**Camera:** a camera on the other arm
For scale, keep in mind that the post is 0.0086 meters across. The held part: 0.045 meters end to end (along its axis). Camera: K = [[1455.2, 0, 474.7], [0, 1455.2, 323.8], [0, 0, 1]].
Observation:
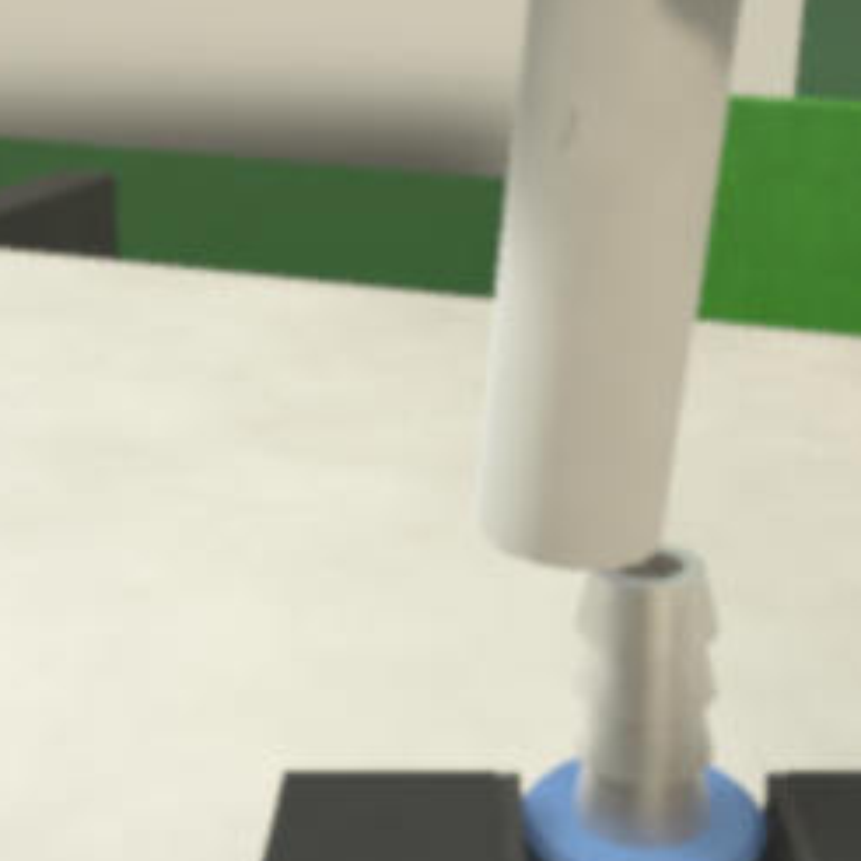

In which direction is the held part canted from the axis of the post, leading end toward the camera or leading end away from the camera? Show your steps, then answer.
If it were straight, the held part would be seen about 67° from end-on
It's seen about 65° from end-on
Its rear end leans 67 - 65 = 2° toward the camera, so its leading end points away from the camera
=> Away
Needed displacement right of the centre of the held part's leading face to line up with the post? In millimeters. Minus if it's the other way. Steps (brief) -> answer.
Leading end at [567, 528], post at [647, 564]
Gap along the axis ≈ 1.5 mm
Pushed straight on, it lands at [566, 552]
Its miss has a component of 81.2 px left
Scale that way ≈ 16.82 px/mm
Offset = 81.2 / 16.82 = 4.8 mm
=> +4.8
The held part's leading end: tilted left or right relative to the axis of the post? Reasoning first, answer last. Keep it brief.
Leading end at [567, 528]
20 mm back along its center line: [608, 204]
If it were straight, that would be at [569, 199]
The difference has a component of 38.9 px right
At about 17.83 px/mm, that's 38.9 / 17.83 = 2.2 mm
Its rear end leans asin(2.2 / 20) = 6° that way, so its leading end points left
=> Left
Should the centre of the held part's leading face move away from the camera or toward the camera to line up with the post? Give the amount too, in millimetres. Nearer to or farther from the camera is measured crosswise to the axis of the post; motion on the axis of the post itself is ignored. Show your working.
Leading end at [567, 528], post at [647, 564]
Gap along the axis ≈ 1.5 mm
Pushed straight on, it lands at [566, 552]
Its miss has a component of 9.3 px away from the camera
Scale that way ≈ 6.83 px/mm
Offset = 9.3 / 6.83 = 1.4 mm
=> 1.4 mm toward
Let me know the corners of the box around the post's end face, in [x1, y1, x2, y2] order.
[591, 541, 705, 588]
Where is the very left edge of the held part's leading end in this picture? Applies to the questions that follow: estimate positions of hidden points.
[473, 516]
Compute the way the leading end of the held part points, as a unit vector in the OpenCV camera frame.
[-0.10, 0.95, 0.30]
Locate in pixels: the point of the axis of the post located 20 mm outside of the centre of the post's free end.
[655, 231]
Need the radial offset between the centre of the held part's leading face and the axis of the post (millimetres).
5.0
